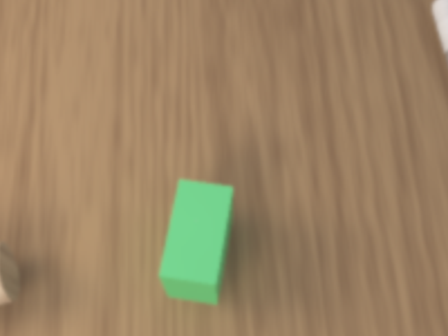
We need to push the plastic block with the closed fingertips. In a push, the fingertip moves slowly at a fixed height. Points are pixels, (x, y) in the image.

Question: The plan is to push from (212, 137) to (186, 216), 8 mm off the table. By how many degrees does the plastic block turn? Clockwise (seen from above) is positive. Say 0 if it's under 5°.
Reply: -8
